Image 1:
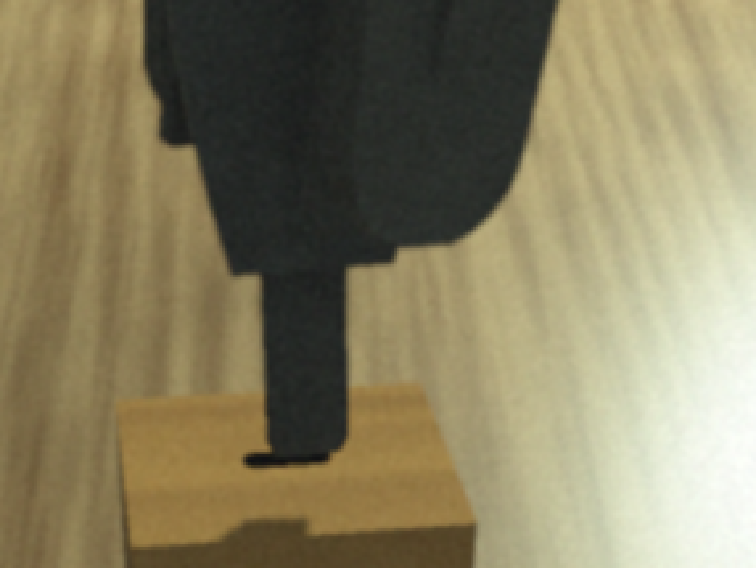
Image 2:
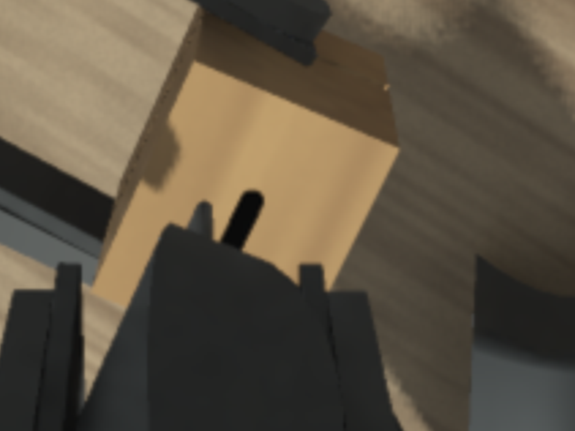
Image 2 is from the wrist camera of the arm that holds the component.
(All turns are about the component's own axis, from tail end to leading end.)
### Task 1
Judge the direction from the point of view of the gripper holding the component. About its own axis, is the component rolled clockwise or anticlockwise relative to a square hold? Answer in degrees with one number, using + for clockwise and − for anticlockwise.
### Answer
23.1
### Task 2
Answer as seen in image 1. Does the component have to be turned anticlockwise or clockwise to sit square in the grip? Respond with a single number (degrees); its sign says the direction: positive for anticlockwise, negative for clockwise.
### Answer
23.1
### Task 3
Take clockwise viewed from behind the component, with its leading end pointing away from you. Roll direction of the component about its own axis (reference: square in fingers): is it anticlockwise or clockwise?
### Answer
clockwise
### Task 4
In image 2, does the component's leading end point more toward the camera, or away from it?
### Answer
away
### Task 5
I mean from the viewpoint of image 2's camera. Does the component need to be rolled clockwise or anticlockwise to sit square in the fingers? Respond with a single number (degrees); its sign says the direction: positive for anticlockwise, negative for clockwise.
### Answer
23.1
